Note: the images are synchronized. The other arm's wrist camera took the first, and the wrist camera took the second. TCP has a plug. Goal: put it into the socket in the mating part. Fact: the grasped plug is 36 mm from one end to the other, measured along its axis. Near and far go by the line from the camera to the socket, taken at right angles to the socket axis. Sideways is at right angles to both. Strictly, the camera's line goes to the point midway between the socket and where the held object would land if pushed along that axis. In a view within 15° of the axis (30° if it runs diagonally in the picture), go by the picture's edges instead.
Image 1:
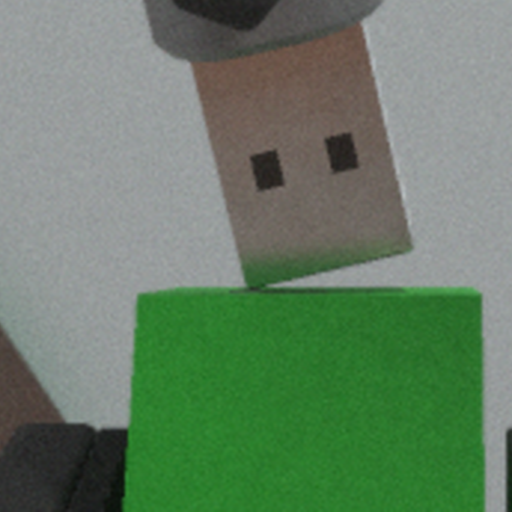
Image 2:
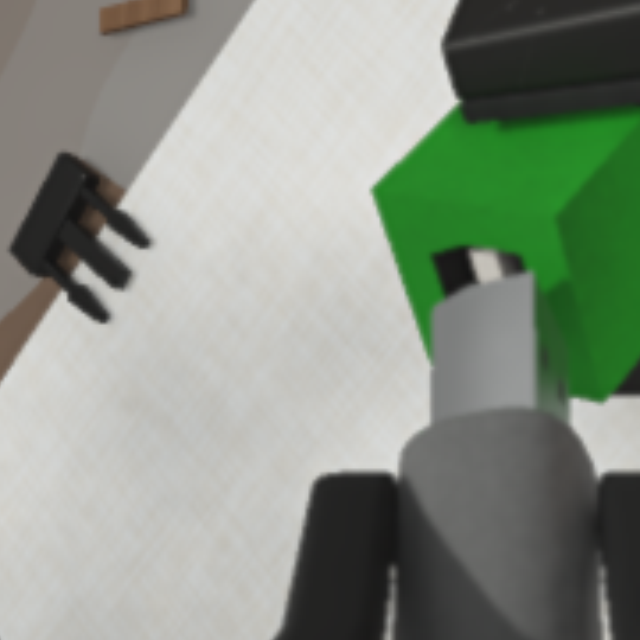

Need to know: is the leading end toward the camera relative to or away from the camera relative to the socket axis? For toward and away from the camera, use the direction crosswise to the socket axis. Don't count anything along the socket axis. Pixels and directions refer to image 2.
toward
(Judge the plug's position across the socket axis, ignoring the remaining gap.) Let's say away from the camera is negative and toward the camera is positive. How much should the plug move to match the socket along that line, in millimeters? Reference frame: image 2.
-2 mm
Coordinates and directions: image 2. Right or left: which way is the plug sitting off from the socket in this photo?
right
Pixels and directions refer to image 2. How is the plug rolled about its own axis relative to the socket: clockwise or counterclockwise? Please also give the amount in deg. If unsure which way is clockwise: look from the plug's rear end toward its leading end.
1° counterclockwise
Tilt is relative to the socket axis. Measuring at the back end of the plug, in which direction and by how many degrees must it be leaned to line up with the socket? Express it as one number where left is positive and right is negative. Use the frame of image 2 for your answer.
+29°
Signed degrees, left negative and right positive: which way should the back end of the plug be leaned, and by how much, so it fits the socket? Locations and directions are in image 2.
-29°
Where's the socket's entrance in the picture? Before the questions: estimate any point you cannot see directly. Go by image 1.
[319, 289]
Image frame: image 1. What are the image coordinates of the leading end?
[330, 234]
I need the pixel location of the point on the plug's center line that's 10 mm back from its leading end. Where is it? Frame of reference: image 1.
[285, 44]
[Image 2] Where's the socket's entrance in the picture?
[487, 297]
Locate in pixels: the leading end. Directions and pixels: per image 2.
[498, 319]
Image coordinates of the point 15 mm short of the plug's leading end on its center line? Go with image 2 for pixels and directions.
[498, 502]
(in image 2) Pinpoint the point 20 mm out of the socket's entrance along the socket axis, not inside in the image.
[318, 488]
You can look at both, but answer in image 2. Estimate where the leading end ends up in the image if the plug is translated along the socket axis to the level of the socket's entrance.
[518, 296]
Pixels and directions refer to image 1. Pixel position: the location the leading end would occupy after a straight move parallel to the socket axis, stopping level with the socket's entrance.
[329, 291]
